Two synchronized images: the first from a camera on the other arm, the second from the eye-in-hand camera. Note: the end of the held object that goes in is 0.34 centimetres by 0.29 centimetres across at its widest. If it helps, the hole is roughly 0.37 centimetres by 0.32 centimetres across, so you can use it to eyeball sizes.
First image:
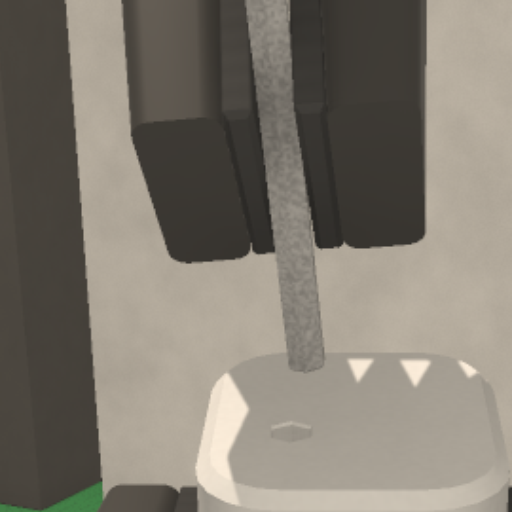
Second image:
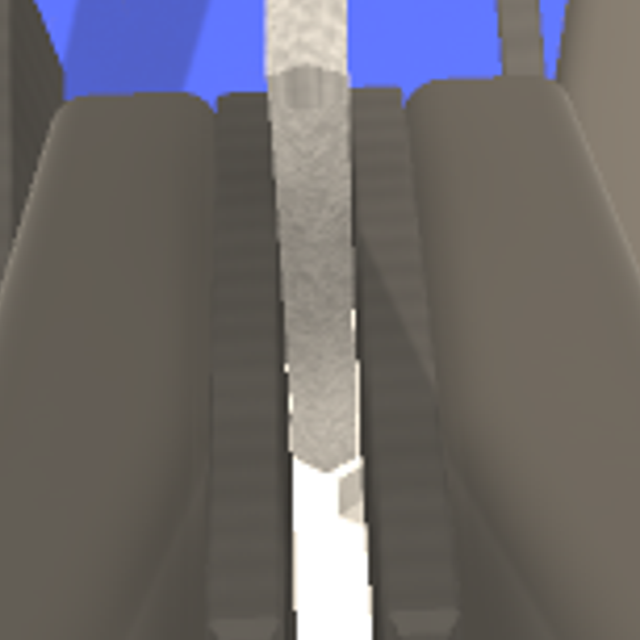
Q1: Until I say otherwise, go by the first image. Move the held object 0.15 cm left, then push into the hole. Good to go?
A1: Not yet. Swing the held object's rear end 5° right, pivoting on its tip. Then make that move, and guide it straight in.
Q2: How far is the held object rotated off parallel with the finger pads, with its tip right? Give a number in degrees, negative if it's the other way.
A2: 0
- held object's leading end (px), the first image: (307, 365)
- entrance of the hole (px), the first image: (290, 431)
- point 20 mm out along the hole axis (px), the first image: (284, 203)
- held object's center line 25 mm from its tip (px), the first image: (272, 57)
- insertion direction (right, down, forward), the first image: [0.00, 0.86, 0.50]
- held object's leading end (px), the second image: (325, 443)
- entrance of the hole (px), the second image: (370, 492)
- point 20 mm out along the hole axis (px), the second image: (326, 304)
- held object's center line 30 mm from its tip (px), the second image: (310, 114)
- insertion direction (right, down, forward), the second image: [0.11, 0.47, 0.87]
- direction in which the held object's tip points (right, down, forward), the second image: [0.02, 0.47, 0.88]
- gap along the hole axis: 0.61 cm
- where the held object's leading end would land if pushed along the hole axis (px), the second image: (339, 496)
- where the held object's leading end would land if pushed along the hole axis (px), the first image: (308, 431)
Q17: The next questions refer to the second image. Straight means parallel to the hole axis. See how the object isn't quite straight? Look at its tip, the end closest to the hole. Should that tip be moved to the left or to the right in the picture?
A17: Right
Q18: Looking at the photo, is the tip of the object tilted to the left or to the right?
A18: To the left.
